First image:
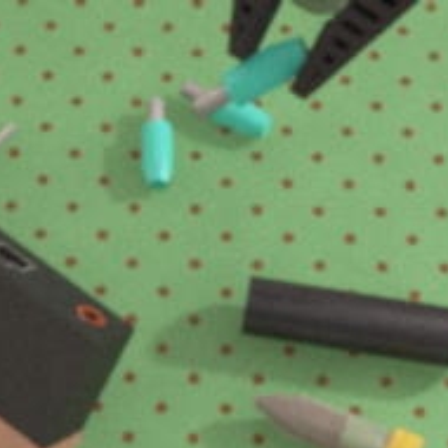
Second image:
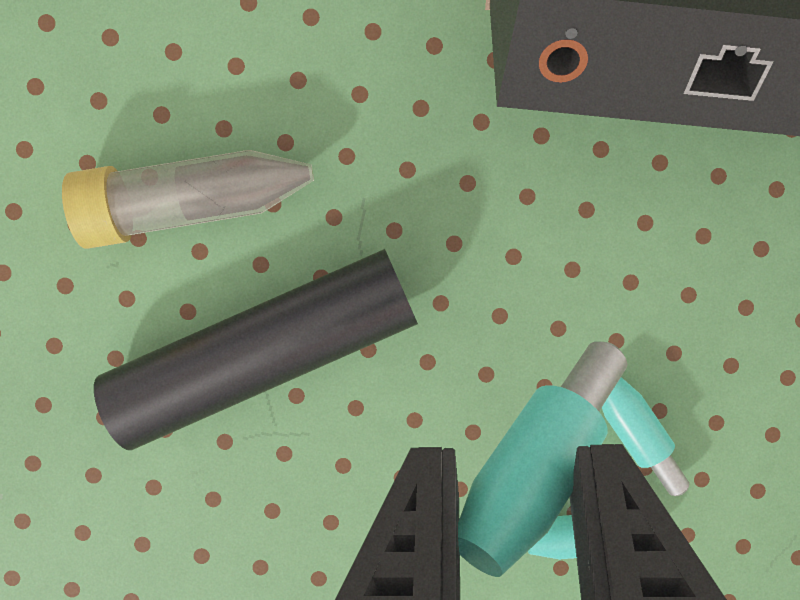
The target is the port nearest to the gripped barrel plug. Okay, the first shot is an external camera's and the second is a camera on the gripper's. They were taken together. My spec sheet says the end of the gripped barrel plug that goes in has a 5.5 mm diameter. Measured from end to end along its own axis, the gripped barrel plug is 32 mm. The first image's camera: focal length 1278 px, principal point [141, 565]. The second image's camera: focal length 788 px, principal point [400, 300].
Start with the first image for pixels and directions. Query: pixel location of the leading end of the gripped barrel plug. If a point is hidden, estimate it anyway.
[196, 110]
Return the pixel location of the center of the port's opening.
[91, 315]
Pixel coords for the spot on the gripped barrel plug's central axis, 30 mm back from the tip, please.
[297, 53]
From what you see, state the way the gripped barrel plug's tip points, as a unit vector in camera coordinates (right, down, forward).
[-0.83, 0.31, 0.47]
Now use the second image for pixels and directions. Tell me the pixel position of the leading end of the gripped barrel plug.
[609, 352]
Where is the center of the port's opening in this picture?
[563, 61]
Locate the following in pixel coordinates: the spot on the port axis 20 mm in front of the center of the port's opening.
[575, 129]
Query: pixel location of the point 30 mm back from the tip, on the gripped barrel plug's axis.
[488, 539]
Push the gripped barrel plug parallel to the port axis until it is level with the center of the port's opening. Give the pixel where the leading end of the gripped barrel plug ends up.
[561, 68]
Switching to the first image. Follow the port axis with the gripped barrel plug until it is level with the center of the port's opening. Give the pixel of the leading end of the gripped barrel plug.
[93, 314]
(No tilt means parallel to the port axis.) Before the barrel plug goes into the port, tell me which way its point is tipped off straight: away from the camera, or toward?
Away
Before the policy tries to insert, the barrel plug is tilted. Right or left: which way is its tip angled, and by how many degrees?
Left, 32.7 degrees
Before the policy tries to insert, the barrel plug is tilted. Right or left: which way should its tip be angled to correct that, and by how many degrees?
Right, 32.7 degrees
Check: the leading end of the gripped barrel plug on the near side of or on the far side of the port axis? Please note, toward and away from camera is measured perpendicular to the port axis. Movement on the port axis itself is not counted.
far side
